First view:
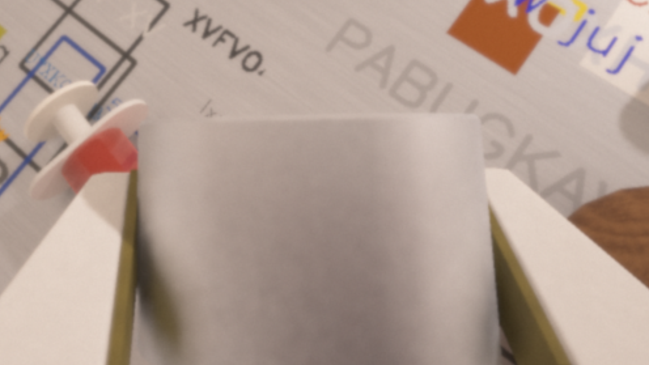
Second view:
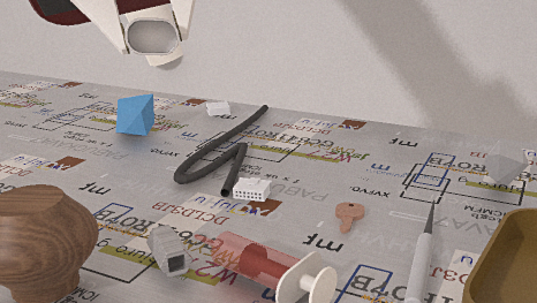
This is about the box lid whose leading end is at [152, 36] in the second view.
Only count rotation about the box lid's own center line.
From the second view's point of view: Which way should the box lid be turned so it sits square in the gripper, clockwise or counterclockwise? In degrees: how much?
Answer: counterclockwise, 15 degrees
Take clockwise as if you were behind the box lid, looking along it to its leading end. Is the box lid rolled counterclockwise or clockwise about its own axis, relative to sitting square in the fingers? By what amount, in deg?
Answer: counterclockwise, 15 degrees
